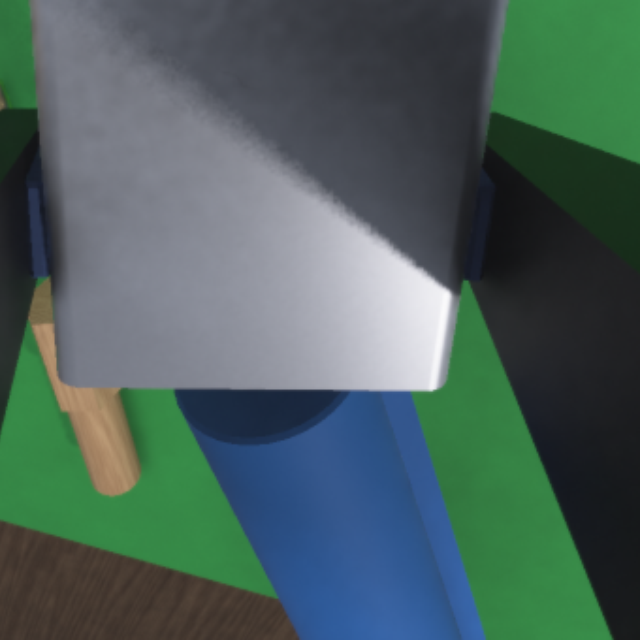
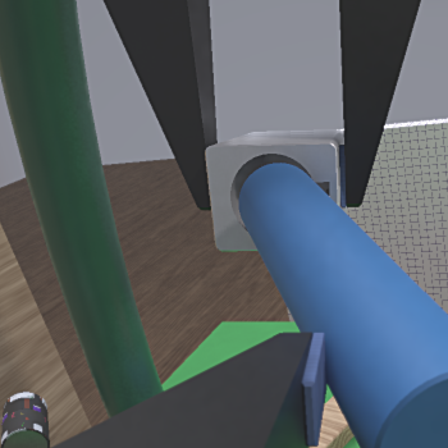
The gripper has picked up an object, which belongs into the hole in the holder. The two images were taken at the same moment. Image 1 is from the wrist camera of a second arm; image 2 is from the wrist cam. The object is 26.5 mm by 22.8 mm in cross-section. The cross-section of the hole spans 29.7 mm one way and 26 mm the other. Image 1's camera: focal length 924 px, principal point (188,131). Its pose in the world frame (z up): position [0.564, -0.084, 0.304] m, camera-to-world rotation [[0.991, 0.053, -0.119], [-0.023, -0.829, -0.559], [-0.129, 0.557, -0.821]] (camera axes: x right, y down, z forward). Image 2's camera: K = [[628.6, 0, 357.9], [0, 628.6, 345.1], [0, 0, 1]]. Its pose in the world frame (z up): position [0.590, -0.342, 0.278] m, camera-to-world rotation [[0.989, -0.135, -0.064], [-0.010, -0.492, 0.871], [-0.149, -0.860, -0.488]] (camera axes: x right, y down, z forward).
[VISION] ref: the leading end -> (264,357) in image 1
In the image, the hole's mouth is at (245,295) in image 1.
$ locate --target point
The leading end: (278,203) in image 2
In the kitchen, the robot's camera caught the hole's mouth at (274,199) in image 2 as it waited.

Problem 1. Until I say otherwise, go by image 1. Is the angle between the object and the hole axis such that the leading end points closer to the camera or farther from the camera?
closer

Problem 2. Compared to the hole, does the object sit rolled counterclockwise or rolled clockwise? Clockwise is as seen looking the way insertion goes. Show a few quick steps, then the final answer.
Across its leading end, its midline runs from (172,419) to (351,298)
Matched to the hole, that would run from (161,382) to (371,331)
So it's rolled about 27° clockwise
Answer: clockwise
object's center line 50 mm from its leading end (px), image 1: (360,582)
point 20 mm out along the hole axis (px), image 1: (239,429)
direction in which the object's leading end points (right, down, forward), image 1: [-0.32, -0.78, -0.53]
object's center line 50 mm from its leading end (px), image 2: (325,266)
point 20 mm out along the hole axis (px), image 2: (263,210)
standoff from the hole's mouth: 8.7 mm
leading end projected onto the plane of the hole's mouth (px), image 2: (282,198)
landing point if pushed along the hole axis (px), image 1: (267,296)

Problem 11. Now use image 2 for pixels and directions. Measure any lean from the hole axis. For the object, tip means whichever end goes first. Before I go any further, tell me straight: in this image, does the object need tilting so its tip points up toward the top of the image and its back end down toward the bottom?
No

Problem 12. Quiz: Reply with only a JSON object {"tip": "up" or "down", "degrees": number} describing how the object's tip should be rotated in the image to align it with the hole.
{"tip": "down", "degrees": 7}
